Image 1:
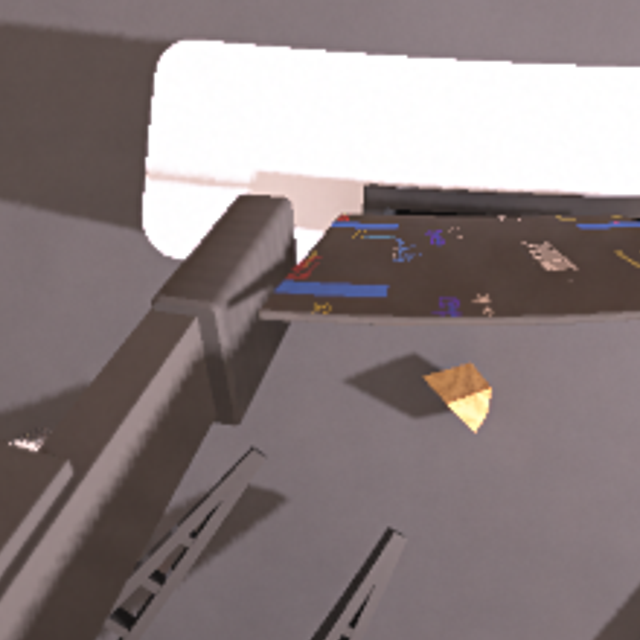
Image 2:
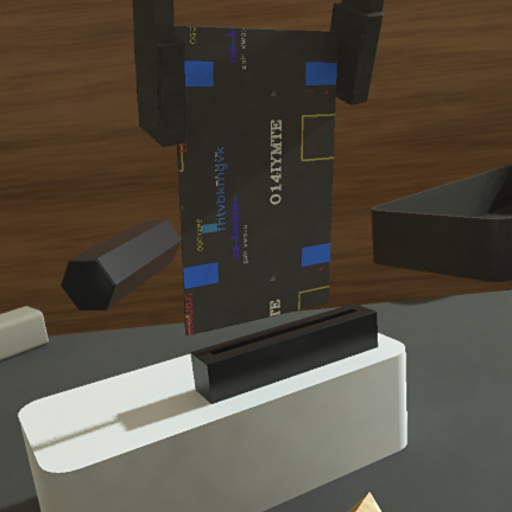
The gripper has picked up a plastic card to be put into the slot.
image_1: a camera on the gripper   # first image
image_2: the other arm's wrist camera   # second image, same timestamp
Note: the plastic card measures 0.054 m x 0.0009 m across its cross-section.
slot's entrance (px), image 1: [525, 223]
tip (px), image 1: [481, 218]
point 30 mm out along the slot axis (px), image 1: [536, 234]
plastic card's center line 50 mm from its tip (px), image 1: [511, 259]
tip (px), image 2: [261, 318]
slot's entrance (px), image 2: [287, 330]
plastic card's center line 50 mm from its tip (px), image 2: [261, 160]
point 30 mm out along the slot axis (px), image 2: [280, 241]
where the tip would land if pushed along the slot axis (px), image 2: [263, 336]
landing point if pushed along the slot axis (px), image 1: [481, 216]
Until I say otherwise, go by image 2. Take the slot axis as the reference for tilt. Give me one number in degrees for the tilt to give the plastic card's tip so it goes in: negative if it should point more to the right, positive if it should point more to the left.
-5°
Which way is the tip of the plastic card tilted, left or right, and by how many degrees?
Left, 5 degrees
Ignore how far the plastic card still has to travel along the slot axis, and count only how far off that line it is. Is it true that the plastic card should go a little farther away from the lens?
Yes
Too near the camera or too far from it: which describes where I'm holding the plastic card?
Too near the camera.
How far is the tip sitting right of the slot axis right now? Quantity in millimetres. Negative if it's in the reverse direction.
-8
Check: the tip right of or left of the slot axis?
left
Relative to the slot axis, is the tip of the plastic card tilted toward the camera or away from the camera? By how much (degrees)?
away, 1 deg
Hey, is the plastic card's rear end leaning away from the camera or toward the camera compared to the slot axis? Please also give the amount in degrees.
toward, 1 deg
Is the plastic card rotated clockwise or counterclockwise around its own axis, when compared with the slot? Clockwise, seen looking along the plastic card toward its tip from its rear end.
counterclockwise
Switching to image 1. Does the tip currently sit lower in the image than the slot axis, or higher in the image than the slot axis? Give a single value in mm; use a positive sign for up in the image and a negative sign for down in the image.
1
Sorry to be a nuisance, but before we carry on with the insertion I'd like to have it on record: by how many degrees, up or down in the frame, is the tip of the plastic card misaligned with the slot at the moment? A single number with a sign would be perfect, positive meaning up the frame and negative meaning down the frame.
+3°
